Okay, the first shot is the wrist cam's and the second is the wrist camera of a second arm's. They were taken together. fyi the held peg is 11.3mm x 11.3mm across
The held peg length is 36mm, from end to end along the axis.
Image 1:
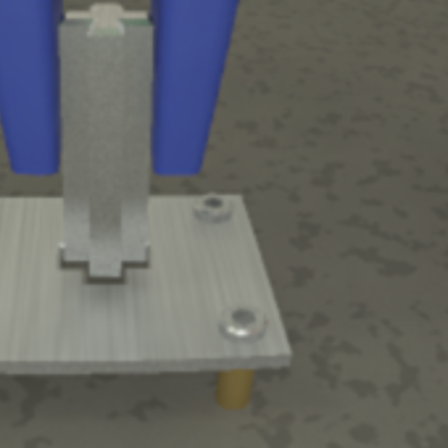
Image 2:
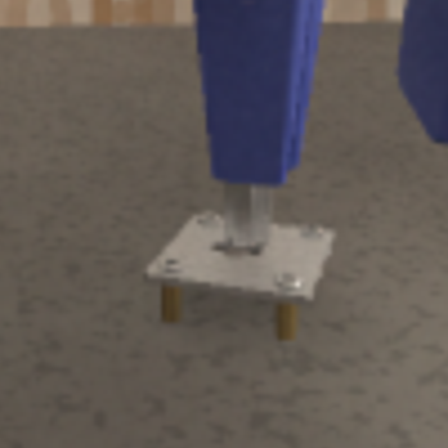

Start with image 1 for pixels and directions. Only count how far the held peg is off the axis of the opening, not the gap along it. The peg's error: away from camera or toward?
Toward the camera.
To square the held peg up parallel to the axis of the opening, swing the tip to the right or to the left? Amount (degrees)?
0 degrees
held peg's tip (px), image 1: x=105, y=256
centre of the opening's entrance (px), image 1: x=104, y=256
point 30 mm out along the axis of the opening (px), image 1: x=104, y=64
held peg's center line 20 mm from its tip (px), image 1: x=106, y=129
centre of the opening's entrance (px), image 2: x=235, y=248
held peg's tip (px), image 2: x=246, y=242
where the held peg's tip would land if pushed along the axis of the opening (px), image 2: x=246, y=249
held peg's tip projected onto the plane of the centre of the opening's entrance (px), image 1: x=105, y=267
